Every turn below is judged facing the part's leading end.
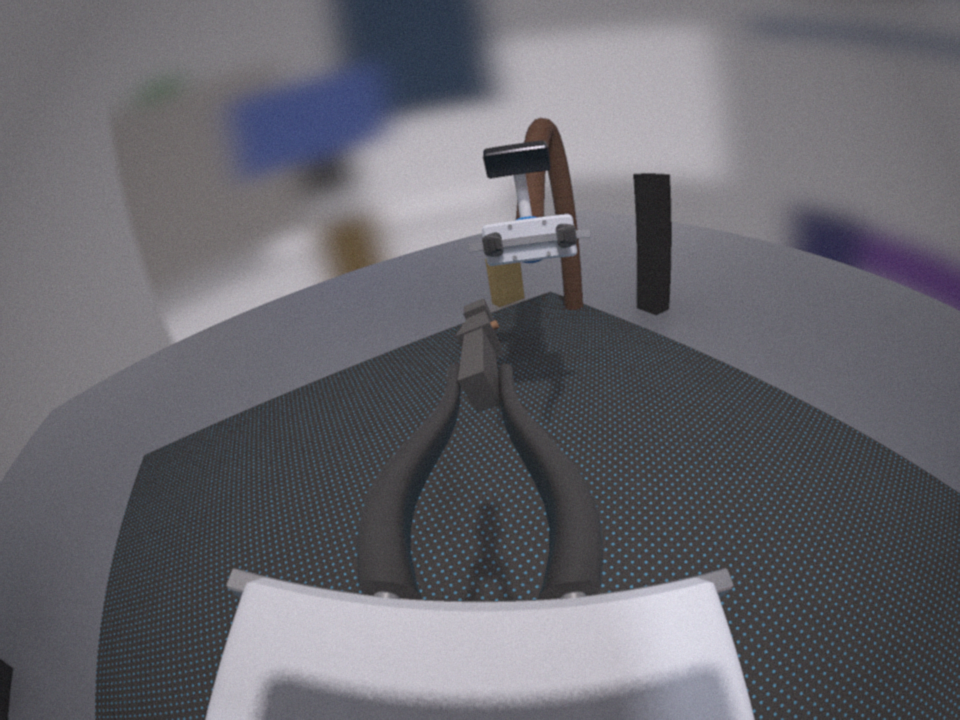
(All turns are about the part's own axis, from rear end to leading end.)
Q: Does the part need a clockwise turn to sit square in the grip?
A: no
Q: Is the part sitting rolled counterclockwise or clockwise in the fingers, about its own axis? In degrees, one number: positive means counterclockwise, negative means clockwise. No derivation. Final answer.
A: -24
